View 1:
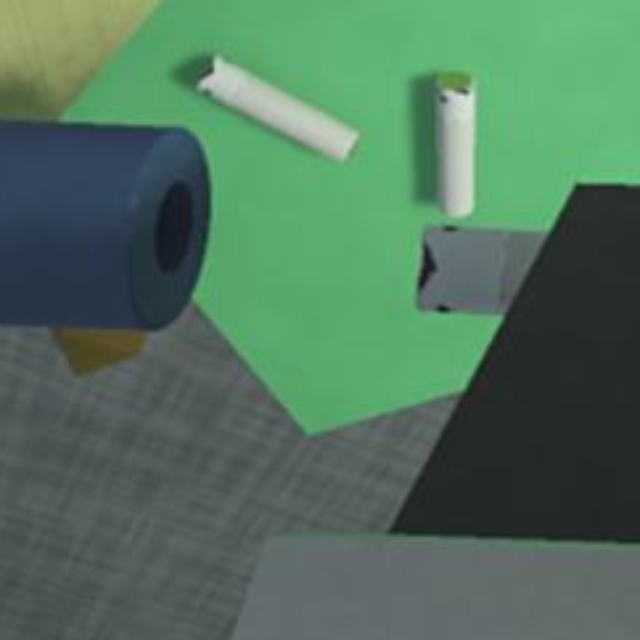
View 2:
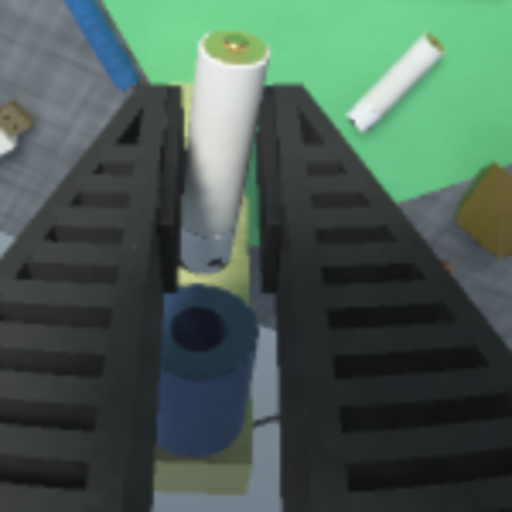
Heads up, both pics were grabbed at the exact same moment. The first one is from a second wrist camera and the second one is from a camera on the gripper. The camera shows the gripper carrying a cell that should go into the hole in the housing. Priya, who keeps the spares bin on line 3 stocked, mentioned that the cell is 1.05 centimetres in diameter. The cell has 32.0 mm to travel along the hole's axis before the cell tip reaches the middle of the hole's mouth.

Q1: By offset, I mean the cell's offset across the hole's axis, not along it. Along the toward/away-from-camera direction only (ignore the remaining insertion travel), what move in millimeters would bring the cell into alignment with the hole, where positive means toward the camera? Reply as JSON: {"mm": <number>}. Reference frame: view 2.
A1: {"mm": -5.8}
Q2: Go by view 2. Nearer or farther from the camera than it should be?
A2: nearer
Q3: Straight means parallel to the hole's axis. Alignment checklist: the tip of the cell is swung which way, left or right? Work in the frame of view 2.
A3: left
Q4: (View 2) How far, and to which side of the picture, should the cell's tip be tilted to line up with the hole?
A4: 5° to the right
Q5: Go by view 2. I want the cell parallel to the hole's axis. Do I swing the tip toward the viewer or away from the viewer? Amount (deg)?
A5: 4 degrees away
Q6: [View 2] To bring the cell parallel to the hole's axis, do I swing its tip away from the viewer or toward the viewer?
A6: away
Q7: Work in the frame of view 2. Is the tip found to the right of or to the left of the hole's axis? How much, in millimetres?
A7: 0.3 mm left
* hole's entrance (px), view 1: [175, 227]
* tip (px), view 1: [419, 267]
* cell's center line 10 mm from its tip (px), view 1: [501, 271]
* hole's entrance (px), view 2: [198, 328]
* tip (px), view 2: [200, 254]
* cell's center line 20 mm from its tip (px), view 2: [214, 171]
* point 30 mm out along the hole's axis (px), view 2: [203, 238]
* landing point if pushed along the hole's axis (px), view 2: [195, 351]
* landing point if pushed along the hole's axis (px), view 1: [156, 256]
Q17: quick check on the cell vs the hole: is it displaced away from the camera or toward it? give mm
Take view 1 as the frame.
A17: toward the camera, 4.6 mm
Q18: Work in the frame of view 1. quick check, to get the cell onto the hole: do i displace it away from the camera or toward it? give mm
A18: away from the camera, 4.6 mm
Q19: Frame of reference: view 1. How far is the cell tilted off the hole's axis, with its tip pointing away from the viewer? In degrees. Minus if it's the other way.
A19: -6
